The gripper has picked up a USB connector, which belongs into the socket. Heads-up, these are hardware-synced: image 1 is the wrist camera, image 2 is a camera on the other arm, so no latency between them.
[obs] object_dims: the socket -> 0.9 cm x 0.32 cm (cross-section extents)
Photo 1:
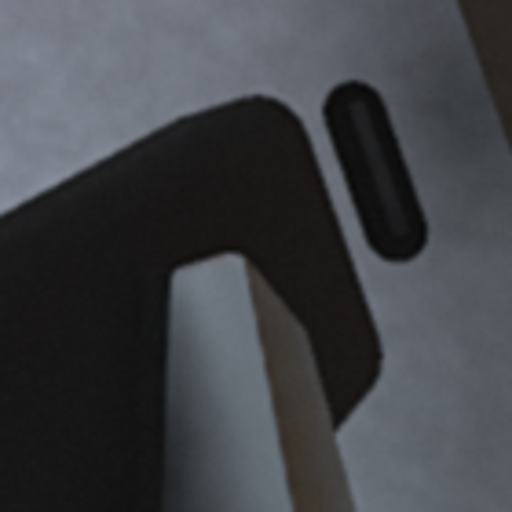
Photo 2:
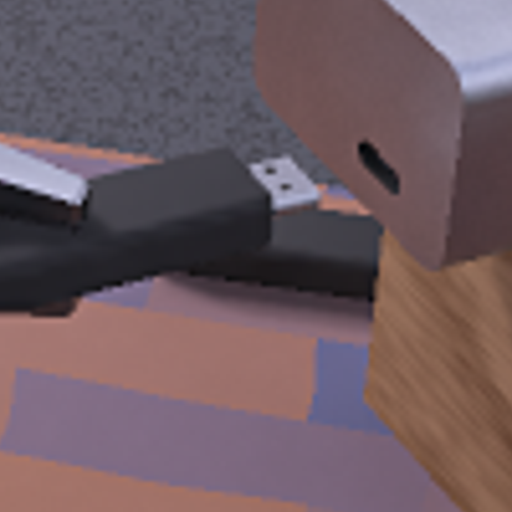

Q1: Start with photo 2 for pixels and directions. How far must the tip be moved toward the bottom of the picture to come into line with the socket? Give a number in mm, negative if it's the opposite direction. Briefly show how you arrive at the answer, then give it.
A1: Tip at x=303, y=181, socket at x=379, y=167
Gap along the axis ≈ 9.6 mm
Pushed straight in, it lands at x=379, y=162
Its miss has a component of 5.0 px toward the top of the picture
Scale that way ≈ 9.04 px/mm
Offset = 5.0 / 9.04 = 0.6 mm
=> 0.6

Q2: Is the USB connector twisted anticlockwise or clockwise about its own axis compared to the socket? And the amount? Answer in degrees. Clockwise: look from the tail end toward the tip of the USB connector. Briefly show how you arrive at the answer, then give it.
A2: Across its tip, its midline runs from x=302, y=190 to x=304, y=171
Matched to the socket, that would run from x=302, y=190 to x=304, y=171
So it's rolled about 0°
=> 0°

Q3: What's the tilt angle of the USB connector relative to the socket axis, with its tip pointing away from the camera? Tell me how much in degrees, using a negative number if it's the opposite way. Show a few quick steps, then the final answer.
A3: Tip at x=303, y=181
30 mm back along its center line: x=56, y=243
If it were straight, that would be at x=56, y=242
The difference has a component of 0.5 px nearer to the camera
At about 3.45 px/mm, that's 0.5 / 3.45 = 0.1 mm
Its tail end leans asin(0.1 / 30) = 0° that way
=> 0
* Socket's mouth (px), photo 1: x=375, y=171
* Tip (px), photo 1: x=311, y=219
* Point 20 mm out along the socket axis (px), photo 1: x=258, y=271
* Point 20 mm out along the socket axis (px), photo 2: x=218, y=207
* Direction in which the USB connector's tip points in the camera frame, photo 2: [0.92, -0.23, 0.31]
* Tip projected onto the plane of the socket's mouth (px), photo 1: x=362, y=176

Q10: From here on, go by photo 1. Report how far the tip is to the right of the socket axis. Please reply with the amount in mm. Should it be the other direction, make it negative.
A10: -0.6

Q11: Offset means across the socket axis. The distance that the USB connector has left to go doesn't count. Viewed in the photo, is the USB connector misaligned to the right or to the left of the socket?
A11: Left

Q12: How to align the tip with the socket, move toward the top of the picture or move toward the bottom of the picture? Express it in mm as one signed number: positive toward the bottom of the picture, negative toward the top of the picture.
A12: -0.3
